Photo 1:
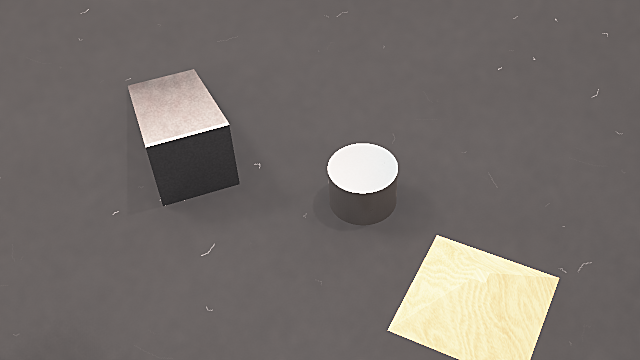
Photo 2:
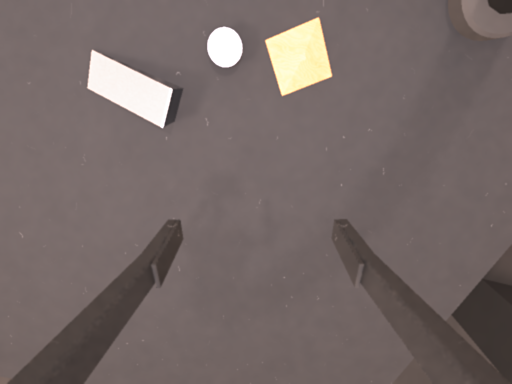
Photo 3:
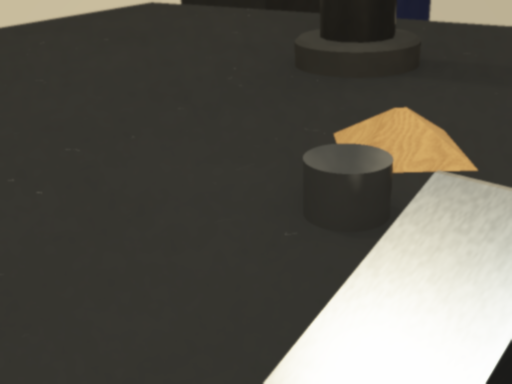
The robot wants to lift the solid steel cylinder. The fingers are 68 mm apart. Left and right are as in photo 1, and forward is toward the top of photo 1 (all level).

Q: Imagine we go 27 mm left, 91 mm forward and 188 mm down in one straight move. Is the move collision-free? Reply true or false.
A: false
